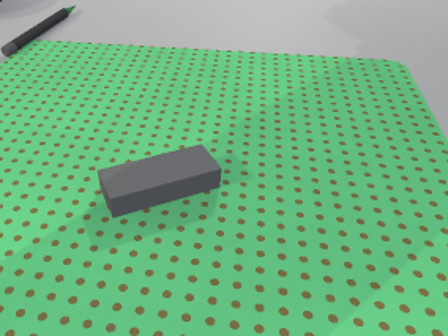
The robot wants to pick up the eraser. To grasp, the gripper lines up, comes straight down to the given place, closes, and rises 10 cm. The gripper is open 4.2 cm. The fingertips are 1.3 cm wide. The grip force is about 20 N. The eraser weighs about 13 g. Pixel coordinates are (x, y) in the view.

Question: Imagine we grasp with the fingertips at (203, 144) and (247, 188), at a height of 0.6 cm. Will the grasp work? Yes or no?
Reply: No
